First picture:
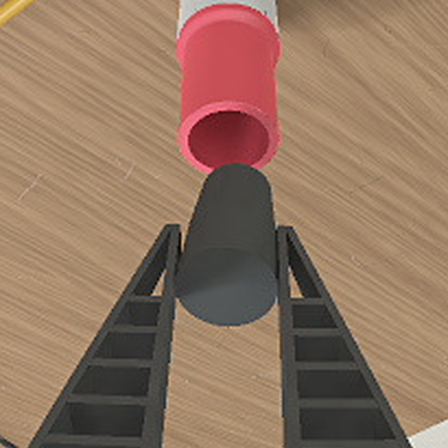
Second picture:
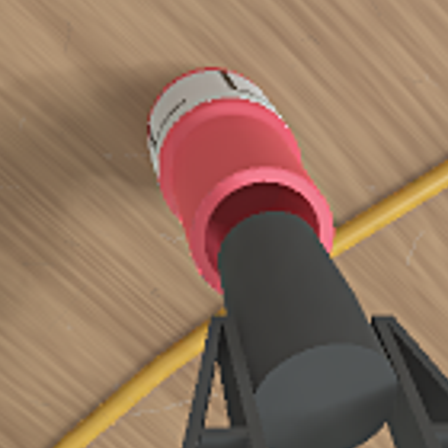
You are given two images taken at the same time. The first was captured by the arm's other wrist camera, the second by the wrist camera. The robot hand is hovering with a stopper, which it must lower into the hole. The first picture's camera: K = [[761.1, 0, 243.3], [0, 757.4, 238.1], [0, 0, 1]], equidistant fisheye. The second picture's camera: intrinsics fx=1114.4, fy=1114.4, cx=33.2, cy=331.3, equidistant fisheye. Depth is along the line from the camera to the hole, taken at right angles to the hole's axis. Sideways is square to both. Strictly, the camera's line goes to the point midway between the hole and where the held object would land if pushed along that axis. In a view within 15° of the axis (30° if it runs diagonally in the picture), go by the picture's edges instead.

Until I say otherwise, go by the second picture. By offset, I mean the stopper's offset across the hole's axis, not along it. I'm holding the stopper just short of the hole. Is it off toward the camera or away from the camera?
It's off toward the camera.
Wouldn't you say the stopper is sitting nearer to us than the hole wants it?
Yes
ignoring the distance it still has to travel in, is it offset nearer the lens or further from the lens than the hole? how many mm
nearer the lens, 3.6 mm
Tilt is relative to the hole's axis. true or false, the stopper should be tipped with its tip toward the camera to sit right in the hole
false
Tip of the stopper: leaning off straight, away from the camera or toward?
Toward
